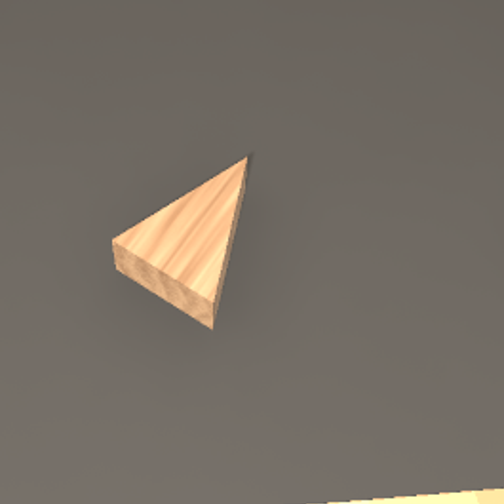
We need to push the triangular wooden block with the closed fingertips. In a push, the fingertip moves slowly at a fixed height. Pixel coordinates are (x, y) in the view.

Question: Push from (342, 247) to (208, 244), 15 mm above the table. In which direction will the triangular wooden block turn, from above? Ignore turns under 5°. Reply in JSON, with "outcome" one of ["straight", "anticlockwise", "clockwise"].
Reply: {"outcome": "straight"}
